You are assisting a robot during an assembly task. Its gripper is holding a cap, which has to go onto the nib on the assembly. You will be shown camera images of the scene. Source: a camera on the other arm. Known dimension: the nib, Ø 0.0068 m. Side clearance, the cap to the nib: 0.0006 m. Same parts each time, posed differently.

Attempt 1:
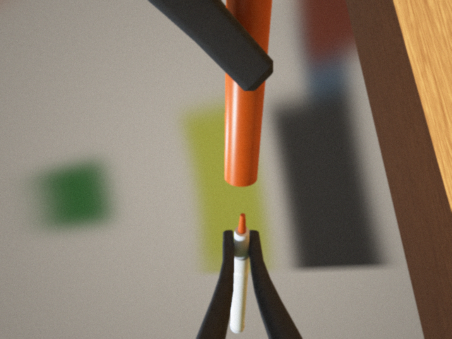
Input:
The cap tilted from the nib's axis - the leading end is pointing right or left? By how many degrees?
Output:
0 deg
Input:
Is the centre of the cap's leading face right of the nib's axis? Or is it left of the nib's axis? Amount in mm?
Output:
left, 1 mm
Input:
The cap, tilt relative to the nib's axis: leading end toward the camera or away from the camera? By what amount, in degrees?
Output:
toward, 3 deg
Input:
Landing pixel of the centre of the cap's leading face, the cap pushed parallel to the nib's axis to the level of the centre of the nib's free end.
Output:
(239, 218)
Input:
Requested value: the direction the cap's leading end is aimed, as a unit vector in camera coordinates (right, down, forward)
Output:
[-0.01, 0.86, 0.50]
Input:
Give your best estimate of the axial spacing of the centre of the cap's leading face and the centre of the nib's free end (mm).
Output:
19 mm

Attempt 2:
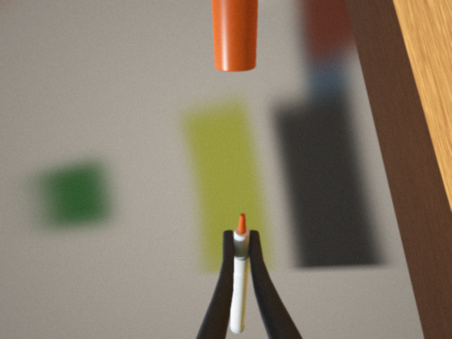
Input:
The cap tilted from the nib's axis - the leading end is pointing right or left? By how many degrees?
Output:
right, 1 deg
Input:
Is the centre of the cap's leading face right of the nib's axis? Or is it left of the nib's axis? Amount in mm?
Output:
left, 4 mm
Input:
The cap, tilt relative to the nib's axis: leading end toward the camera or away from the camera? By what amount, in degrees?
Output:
0 deg
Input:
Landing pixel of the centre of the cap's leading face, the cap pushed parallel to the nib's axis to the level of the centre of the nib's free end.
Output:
(232, 215)
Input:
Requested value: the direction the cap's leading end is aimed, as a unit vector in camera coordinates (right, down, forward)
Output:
[0.03, 0.84, 0.55]
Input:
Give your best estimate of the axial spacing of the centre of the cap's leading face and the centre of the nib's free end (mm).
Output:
55 mm

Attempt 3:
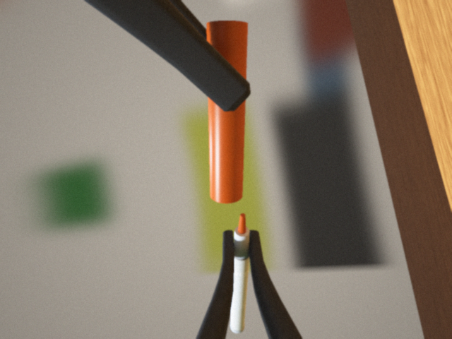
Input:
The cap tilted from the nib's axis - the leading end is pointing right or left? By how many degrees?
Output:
0 deg
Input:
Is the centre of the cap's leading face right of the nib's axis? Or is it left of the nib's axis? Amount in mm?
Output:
left, 6 mm
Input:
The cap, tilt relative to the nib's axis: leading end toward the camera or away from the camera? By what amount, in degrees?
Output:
toward, 11 deg
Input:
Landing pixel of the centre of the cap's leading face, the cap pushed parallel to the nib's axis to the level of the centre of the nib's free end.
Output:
(226, 224)
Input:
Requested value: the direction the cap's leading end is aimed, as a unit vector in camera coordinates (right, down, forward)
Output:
[0.00, 0.93, 0.37]
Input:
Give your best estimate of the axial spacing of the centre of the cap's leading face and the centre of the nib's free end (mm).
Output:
14 mm
